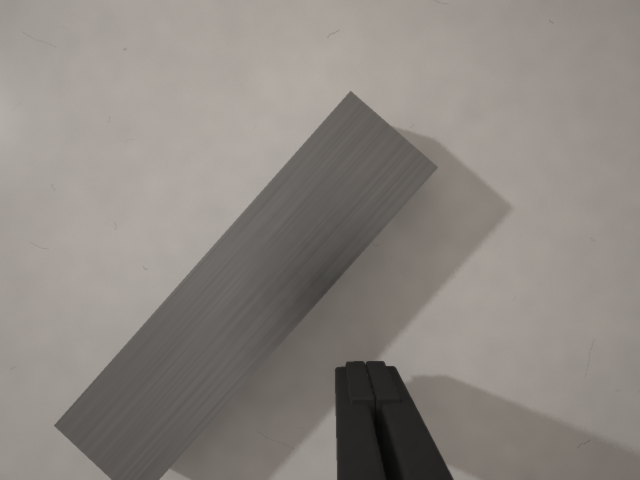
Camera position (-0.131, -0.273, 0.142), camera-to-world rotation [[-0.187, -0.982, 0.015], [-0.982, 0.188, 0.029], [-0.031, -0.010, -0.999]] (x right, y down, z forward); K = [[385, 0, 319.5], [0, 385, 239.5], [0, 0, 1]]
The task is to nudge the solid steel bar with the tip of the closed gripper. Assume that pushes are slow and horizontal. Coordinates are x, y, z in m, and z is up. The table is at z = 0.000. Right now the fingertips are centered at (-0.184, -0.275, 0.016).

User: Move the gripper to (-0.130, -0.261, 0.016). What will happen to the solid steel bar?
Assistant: It slides, and turns counterclockwise by about 25° (seen from above).
